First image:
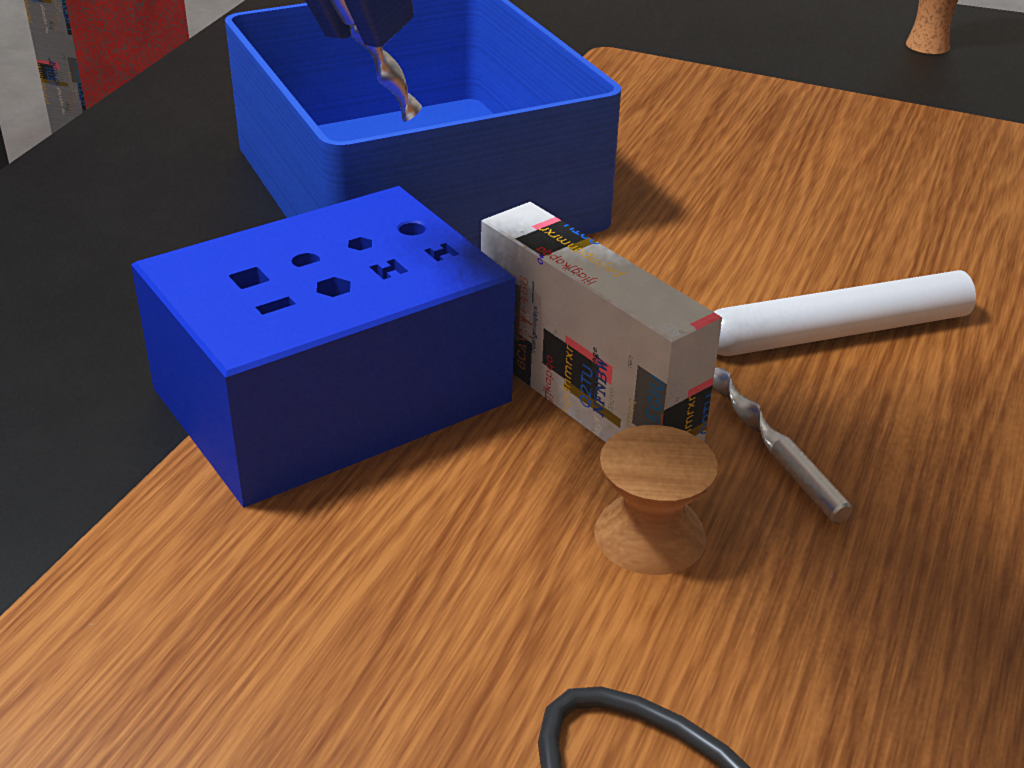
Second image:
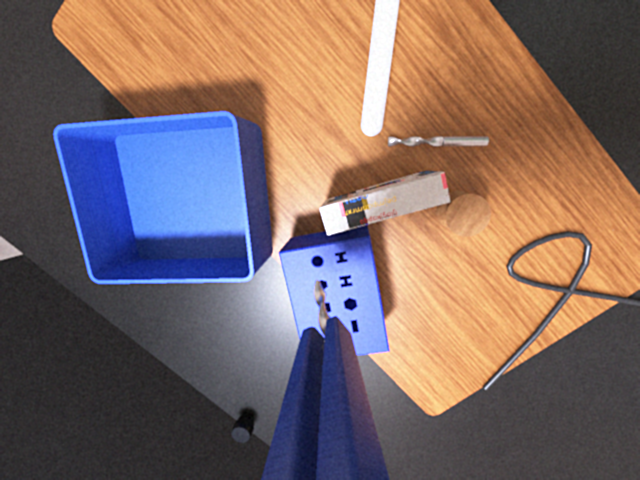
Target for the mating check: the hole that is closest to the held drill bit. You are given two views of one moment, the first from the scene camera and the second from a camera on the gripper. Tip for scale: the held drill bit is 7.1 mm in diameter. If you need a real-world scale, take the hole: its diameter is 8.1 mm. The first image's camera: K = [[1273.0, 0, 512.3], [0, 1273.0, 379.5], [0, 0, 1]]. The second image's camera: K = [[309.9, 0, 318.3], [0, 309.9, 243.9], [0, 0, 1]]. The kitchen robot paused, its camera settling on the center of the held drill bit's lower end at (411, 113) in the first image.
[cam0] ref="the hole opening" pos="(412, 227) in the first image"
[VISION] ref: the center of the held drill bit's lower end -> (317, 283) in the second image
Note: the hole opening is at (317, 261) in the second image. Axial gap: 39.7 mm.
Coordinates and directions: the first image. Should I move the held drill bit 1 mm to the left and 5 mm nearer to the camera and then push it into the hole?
Not yet. That move goes the wrong way. Swing the held drill bit's rear end 20.7 degrees to the right and 23.1 degrees further from the camera, pivoting on its leading end. Shift the held drill bit 1 mm to the left and 5 mm further from the camera. Then guide it straight in.
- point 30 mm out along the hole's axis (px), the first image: (409, 137)
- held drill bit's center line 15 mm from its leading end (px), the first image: (391, 78)
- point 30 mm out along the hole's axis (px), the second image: (311, 276)
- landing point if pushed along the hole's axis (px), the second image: (324, 262)
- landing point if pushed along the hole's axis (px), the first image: (415, 235)
